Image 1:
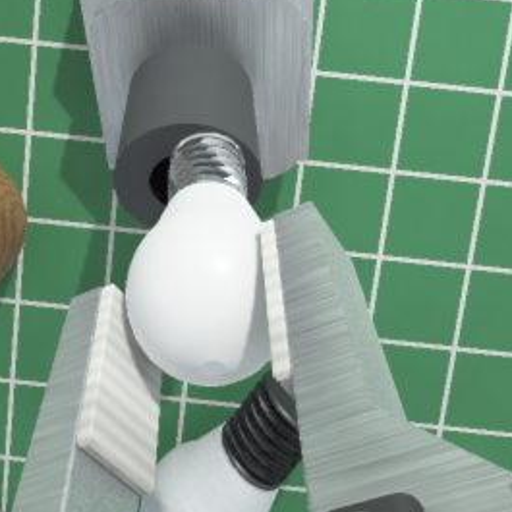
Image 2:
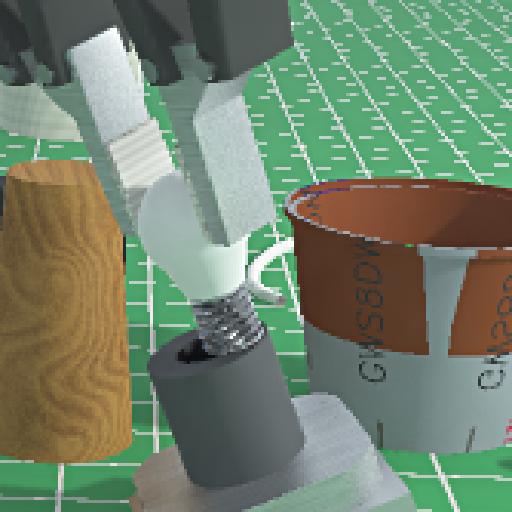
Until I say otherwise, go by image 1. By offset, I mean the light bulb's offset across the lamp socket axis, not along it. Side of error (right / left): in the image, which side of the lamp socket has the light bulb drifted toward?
Right

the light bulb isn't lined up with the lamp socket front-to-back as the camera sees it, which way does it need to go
back, away from the camera
